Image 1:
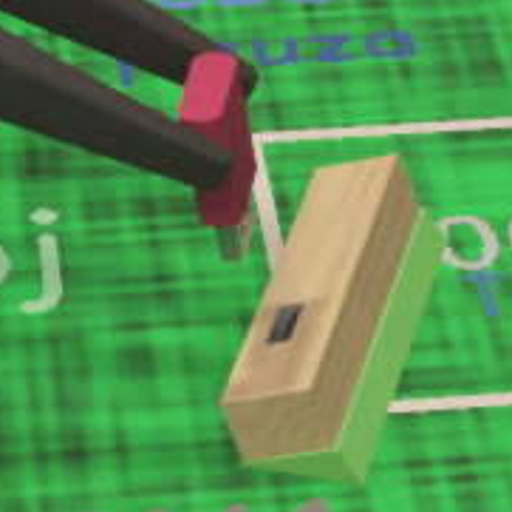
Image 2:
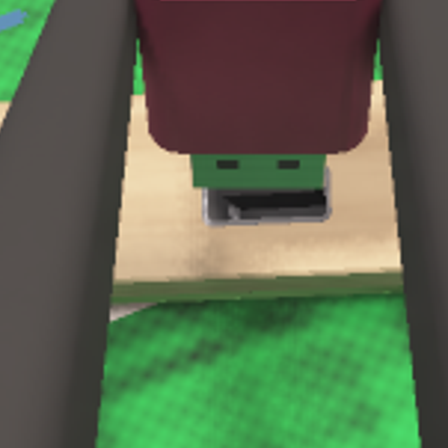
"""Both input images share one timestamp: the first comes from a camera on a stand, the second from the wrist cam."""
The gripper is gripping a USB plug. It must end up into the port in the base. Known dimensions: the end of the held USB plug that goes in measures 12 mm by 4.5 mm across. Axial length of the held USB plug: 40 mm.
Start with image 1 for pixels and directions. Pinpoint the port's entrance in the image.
(285, 323)
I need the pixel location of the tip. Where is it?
(238, 240)
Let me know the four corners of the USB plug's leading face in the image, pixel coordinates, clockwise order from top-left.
(233, 218), (255, 219), (243, 262), (221, 261)
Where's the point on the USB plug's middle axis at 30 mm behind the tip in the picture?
(215, 125)
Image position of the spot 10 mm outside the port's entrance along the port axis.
(267, 282)
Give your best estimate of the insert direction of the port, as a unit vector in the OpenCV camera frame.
[0.35, 0.82, 0.45]
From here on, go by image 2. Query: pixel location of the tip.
(258, 166)
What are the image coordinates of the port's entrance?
(266, 194)
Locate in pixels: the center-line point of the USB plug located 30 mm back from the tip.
(258, 9)
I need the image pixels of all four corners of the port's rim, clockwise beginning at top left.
(207, 174), (324, 168), (326, 215), (208, 221)
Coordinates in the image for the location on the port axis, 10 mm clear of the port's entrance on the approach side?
(249, 180)
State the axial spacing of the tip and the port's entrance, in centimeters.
2.24 cm
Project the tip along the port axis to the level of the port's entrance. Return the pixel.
(296, 200)
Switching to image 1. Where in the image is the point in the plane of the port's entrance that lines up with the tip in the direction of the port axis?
(278, 333)
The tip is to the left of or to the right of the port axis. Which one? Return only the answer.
left
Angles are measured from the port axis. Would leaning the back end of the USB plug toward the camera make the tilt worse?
Yes
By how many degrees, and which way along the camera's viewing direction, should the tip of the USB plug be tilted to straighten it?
16° toward the camera
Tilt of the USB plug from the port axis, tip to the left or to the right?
left
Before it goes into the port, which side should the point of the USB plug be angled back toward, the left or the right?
It should be angled back toward the right.
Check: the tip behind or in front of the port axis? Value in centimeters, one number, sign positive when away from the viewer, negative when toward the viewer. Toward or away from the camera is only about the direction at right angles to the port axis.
-0.25
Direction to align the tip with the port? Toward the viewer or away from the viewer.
away
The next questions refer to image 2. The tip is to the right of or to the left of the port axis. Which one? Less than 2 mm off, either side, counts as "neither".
right
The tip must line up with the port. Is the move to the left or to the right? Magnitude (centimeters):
left, 0.31 cm
